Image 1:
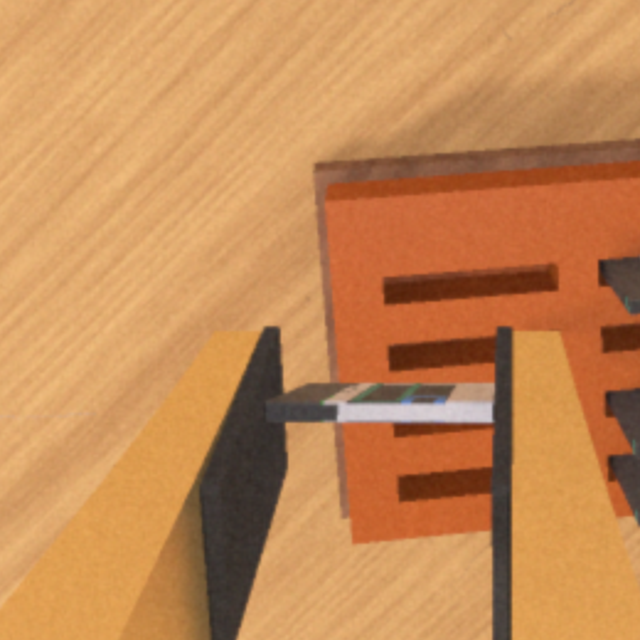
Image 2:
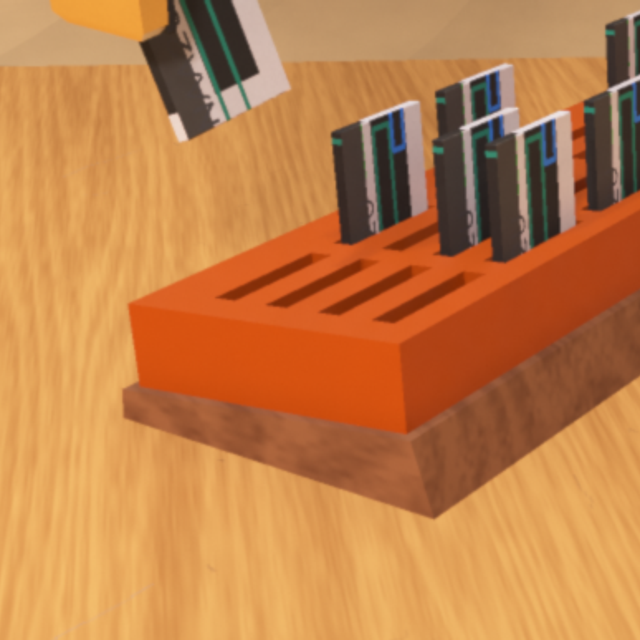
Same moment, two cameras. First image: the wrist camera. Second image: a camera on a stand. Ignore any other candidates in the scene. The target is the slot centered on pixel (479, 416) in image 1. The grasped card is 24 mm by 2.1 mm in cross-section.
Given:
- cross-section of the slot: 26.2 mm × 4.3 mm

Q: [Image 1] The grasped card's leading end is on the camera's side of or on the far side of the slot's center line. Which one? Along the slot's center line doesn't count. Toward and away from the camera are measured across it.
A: camera's side
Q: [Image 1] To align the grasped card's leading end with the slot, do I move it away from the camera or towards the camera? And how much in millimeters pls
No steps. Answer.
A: away, 16.3 mm
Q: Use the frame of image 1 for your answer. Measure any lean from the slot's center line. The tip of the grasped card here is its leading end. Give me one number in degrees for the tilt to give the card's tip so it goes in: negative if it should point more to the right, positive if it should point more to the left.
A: +4°
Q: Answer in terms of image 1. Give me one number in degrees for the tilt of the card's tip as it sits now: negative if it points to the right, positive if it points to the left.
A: -4°
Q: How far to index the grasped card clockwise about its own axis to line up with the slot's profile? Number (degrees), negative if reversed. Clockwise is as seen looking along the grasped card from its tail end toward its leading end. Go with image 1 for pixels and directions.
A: -4
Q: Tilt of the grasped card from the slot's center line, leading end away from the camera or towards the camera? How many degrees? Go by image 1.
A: away, 16 degrees
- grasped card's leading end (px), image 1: (404, 390)
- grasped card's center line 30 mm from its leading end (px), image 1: (381, 410)
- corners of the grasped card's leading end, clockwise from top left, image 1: (309, 382), (498, 382), (498, 399), (309, 399)
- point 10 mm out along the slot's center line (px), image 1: (485, 440)
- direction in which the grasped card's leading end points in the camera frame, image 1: [0.00, 0.11, 0.99]
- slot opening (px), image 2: (376, 289)
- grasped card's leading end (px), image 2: (236, 115)
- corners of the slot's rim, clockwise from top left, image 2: (316, 312), (411, 264), (432, 267), (339, 315)
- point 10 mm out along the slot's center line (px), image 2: (371, 228)
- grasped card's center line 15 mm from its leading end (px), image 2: (199, 20)
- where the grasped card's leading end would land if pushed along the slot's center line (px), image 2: (257, 299)
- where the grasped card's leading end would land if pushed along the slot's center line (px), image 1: (398, 325)
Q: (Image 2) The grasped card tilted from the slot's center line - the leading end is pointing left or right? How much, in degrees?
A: right, 15 degrees
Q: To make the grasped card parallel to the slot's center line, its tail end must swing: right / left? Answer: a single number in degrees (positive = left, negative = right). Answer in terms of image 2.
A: -15
